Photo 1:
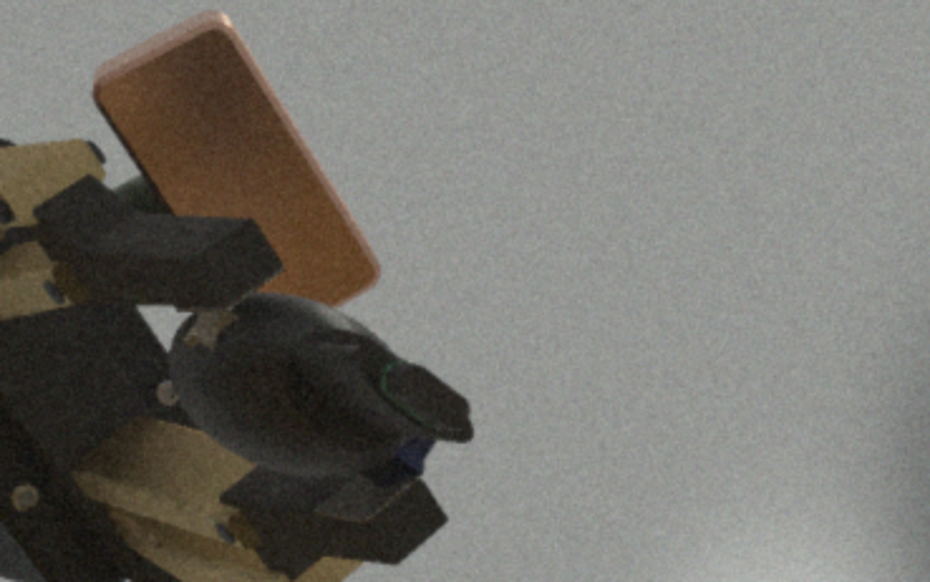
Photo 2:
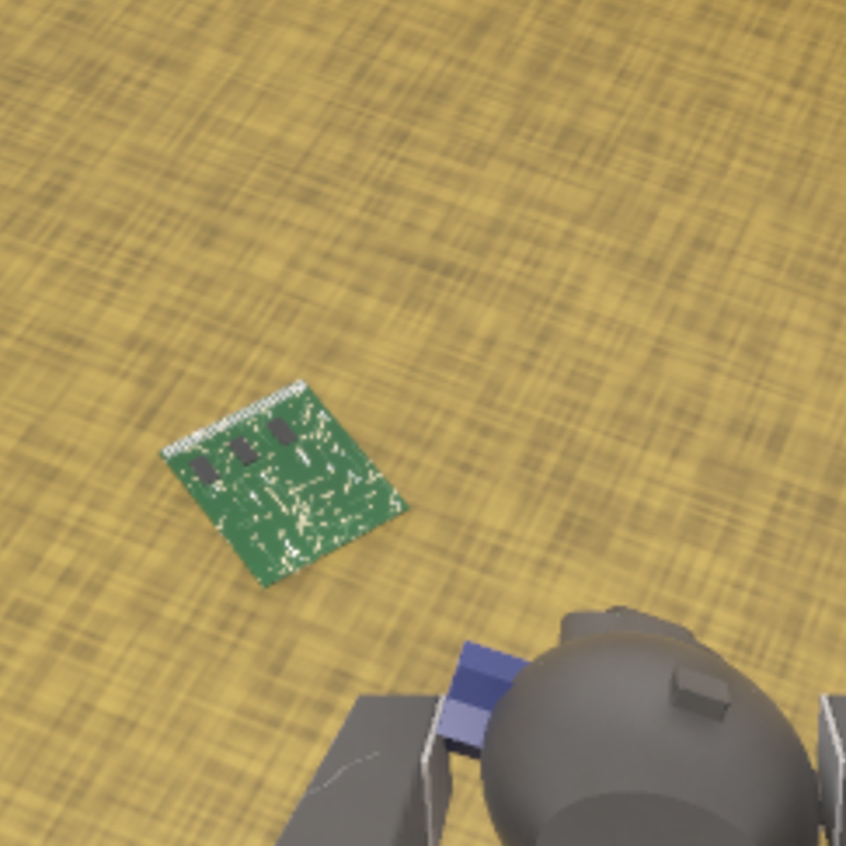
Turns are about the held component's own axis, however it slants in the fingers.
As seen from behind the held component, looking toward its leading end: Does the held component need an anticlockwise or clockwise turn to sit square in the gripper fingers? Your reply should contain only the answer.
anticlockwise

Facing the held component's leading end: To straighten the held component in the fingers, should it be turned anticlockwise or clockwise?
clockwise
